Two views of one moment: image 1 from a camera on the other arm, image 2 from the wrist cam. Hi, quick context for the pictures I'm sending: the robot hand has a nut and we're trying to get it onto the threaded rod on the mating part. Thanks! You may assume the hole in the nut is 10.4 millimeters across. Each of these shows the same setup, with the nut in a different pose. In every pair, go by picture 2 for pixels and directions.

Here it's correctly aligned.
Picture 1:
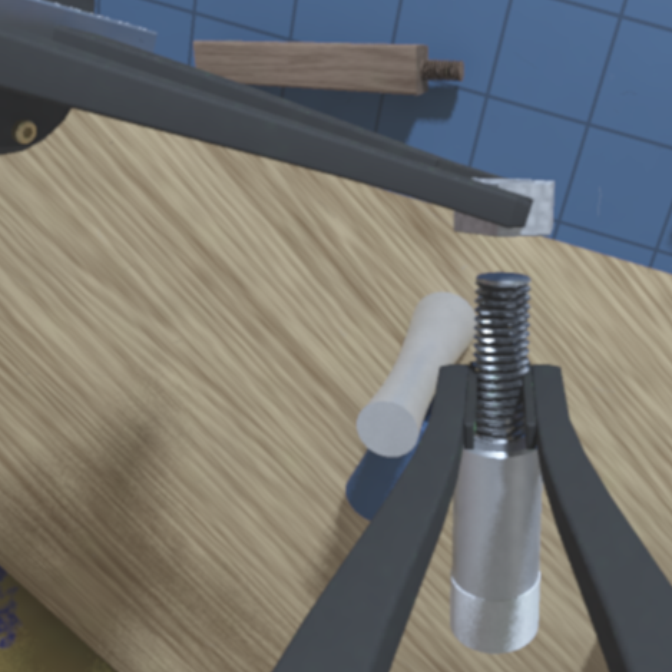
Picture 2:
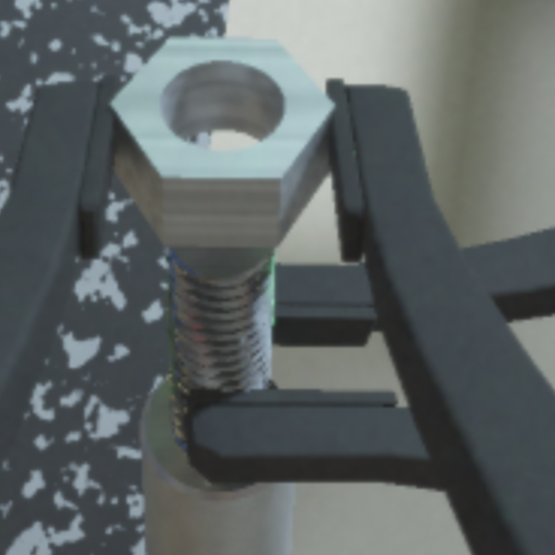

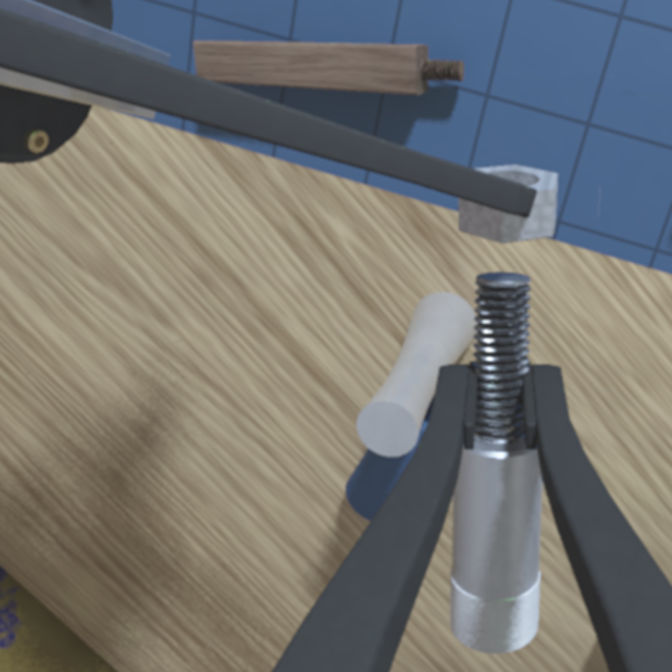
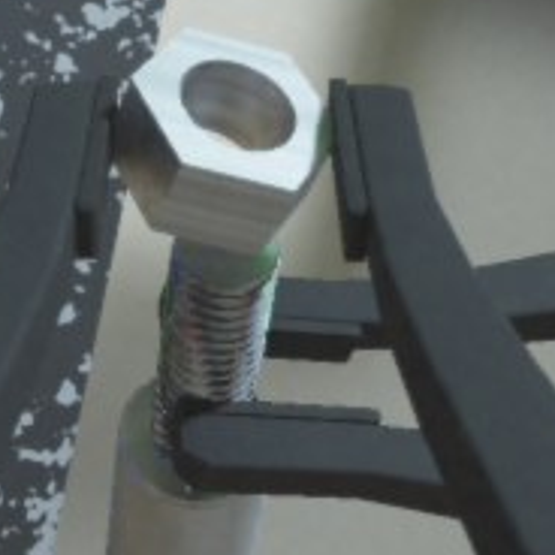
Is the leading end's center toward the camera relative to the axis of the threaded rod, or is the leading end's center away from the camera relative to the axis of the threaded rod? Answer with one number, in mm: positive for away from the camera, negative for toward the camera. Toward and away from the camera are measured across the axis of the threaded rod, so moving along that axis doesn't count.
0.1

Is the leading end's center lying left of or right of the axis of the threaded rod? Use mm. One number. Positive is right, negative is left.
-2.8

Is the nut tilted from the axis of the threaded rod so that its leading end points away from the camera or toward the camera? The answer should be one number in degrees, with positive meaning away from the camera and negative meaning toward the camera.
-2

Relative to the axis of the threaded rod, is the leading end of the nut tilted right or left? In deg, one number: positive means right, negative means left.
-14

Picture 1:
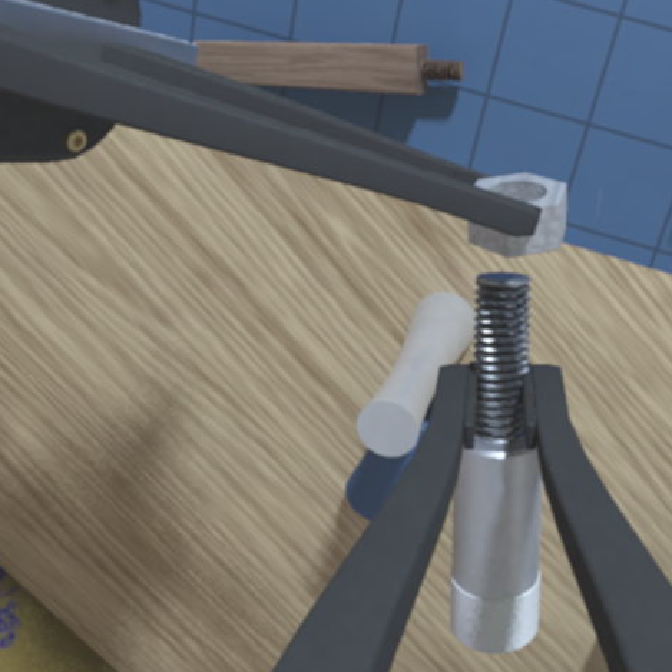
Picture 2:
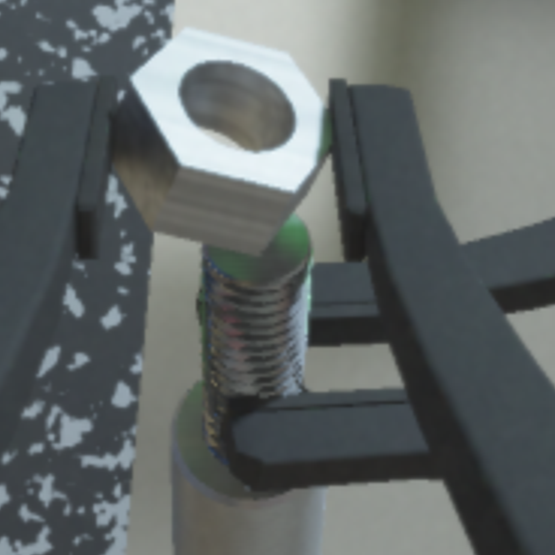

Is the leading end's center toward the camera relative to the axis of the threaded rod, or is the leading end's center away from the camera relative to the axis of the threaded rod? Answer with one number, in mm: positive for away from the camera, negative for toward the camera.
1.6

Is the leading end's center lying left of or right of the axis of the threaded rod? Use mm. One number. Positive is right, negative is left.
-4.6

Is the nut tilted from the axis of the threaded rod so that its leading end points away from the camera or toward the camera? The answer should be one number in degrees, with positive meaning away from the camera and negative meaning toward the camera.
-1

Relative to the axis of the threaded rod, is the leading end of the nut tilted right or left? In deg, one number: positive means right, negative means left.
-18

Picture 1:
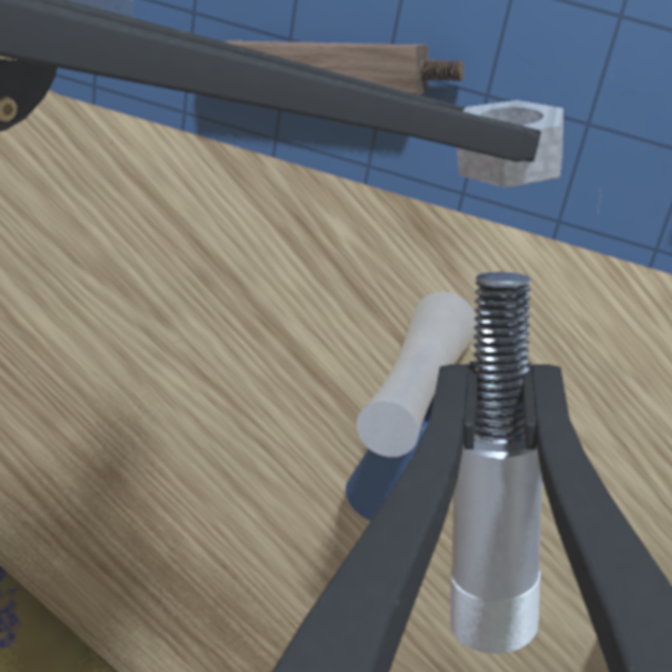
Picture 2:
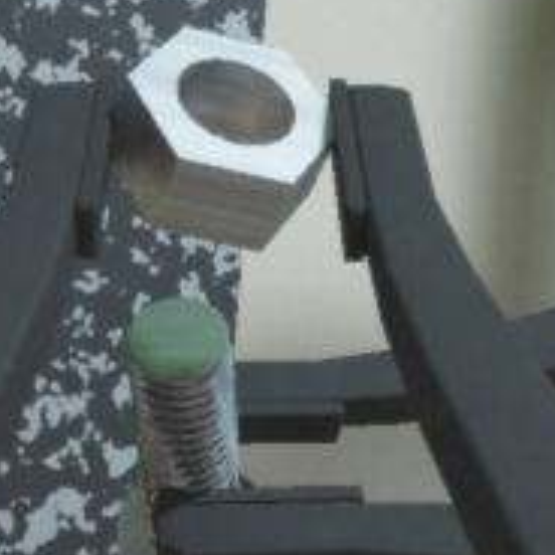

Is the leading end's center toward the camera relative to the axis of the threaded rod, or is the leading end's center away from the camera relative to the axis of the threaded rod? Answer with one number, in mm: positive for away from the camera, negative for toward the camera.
1.1

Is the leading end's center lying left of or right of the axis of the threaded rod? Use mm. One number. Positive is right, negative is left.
3.7

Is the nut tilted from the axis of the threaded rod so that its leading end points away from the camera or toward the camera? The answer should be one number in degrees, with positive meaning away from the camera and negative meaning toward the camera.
2

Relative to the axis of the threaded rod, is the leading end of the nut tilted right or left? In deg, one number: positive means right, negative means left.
-19

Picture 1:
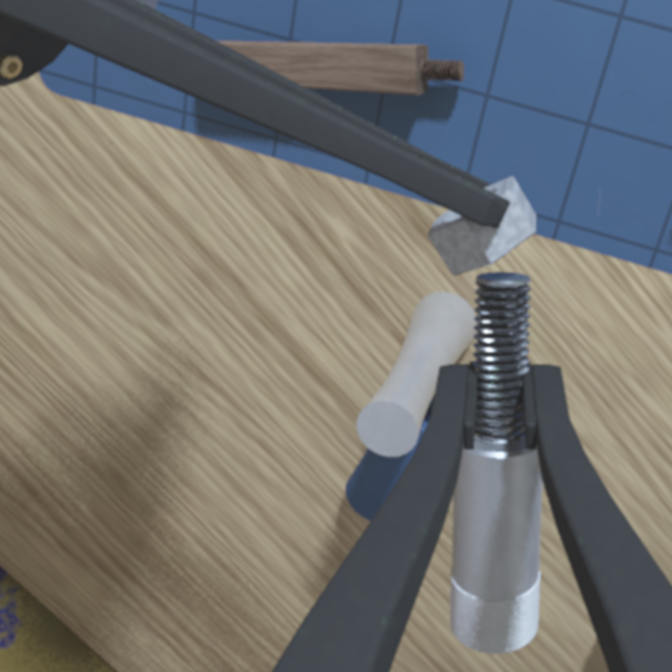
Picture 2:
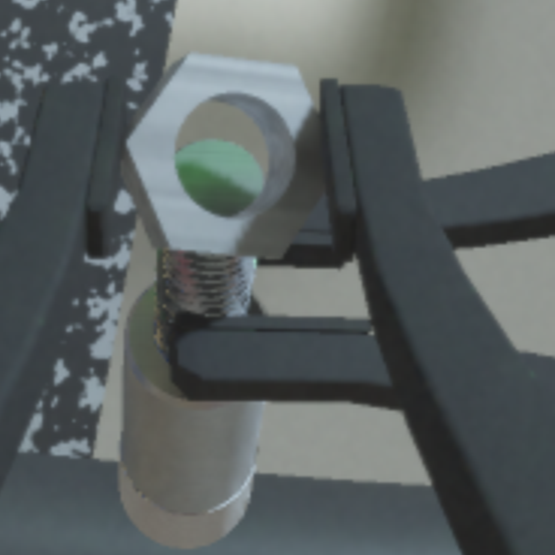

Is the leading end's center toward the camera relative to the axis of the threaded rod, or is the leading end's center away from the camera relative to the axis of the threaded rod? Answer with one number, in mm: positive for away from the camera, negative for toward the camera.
-1.4

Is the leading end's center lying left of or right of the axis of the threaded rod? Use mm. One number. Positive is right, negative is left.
-0.3

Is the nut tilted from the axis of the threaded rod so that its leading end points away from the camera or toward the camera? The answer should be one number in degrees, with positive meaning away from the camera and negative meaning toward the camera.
31

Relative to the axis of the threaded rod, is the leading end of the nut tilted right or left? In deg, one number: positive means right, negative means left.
-13
